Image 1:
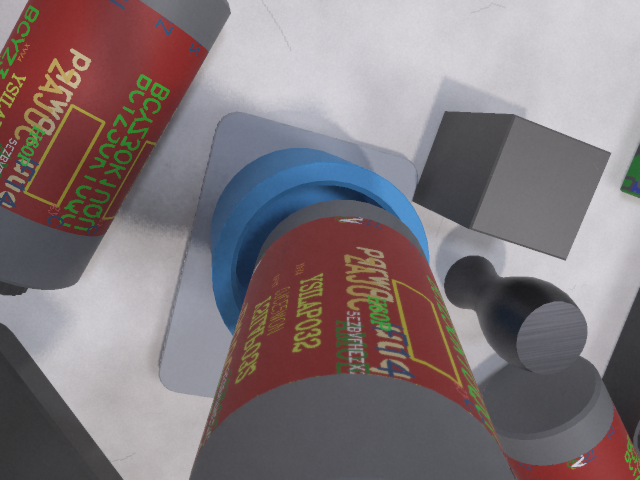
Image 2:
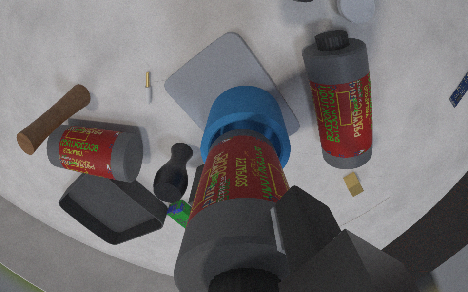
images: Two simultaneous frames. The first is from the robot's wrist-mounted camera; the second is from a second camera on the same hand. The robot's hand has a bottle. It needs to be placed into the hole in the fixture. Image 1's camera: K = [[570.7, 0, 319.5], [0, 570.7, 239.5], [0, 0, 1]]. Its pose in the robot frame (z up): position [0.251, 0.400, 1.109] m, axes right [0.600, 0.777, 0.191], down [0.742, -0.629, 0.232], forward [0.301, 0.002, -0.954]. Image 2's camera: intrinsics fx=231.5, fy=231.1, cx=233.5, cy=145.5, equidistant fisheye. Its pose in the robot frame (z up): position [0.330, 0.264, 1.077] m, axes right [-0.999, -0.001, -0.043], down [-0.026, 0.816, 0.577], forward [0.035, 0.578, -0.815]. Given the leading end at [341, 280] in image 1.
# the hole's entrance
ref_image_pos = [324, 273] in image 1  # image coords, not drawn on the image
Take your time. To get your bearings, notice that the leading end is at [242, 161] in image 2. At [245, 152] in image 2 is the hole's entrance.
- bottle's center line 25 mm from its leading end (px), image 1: [342, 313]
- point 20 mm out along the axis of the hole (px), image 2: [245, 166]
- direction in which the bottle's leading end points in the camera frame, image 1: [0.02, -0.36, 0.93]
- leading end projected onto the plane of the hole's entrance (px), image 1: [335, 273]
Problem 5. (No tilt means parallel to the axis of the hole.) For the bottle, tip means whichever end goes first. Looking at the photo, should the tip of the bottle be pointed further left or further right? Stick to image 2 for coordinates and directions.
It should be pointed further right.
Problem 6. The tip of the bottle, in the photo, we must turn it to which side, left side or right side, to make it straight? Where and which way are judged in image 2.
right
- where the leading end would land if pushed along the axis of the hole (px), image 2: [242, 155]
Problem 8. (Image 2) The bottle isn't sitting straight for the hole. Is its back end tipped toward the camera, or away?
Toward
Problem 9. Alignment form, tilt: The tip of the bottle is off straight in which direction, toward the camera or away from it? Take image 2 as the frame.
The tip is off straight by 14° away from the camera.
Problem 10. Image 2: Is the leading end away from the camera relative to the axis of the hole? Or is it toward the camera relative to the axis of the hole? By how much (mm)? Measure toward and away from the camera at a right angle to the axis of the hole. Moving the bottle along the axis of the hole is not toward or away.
3 mm away
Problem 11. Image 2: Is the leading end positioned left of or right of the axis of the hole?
left
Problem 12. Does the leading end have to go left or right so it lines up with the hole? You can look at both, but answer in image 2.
right
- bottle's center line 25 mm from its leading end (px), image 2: [242, 174]
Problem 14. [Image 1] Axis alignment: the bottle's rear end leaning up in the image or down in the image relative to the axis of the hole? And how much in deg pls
8° down
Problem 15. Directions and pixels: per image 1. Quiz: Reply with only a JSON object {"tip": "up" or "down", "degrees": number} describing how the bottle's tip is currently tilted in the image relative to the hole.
{"tip": "up", "degrees": 8}
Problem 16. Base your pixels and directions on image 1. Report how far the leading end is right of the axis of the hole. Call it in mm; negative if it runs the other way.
4
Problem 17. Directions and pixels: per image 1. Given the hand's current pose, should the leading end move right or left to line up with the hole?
left
